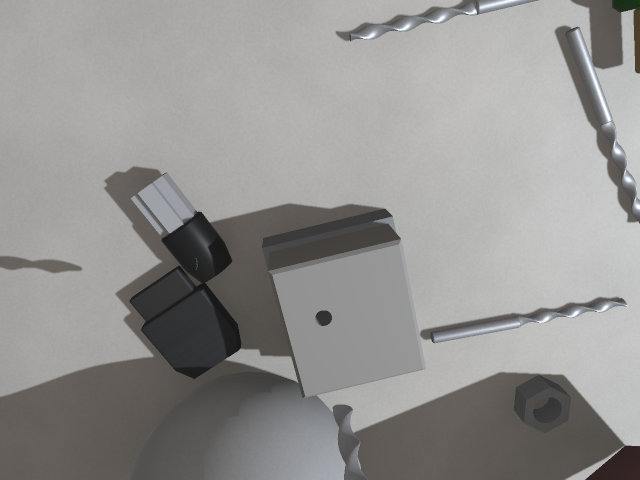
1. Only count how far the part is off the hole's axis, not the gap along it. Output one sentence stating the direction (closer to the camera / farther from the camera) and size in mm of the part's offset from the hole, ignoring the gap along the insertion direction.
The part is 2 mm farther from the camera.
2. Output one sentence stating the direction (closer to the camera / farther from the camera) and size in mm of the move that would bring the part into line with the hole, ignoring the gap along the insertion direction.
Move it 2 mm closer to the camera.
